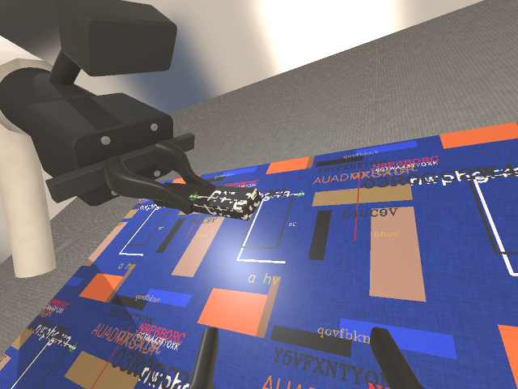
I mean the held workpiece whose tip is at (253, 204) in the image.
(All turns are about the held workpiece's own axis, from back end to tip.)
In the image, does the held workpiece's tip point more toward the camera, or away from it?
toward
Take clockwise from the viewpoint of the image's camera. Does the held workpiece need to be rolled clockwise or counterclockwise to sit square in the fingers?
clockwise
